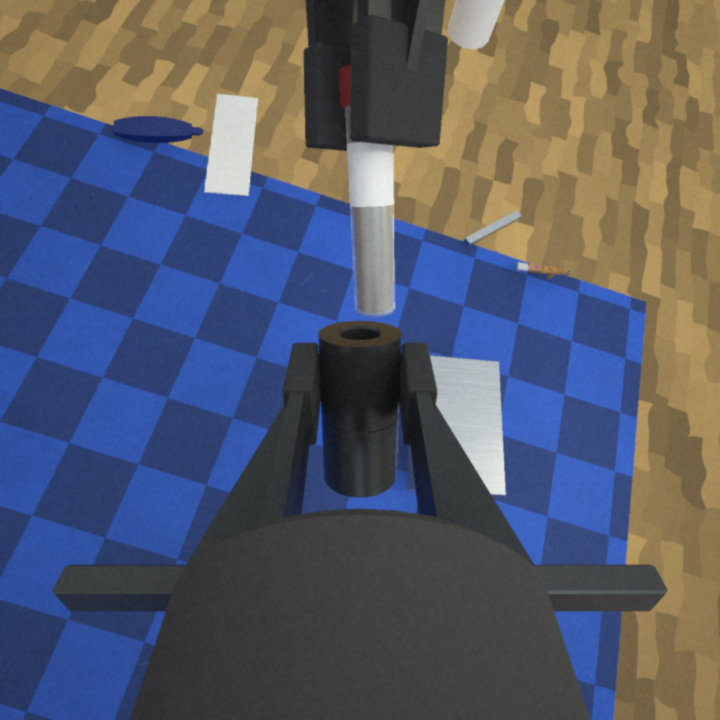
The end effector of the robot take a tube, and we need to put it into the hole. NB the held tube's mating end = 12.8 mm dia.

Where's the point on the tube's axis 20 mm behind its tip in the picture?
[373, 248]
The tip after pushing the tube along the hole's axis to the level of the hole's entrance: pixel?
[374, 335]
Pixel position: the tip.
[375, 311]
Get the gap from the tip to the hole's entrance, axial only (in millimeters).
8.1
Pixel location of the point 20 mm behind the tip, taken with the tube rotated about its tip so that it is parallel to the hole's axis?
[375, 248]
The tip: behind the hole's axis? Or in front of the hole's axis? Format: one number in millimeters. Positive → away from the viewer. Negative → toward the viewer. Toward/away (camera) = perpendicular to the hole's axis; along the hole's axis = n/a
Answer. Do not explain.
-2.6
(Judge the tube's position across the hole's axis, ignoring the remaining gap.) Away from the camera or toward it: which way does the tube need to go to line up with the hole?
away
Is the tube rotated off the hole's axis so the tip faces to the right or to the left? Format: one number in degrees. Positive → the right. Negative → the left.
2
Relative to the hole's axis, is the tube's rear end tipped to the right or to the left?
Left
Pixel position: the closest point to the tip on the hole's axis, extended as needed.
[359, 309]
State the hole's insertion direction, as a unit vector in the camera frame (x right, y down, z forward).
[0.00, 0.93, 0.37]
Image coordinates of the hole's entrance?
[359, 332]
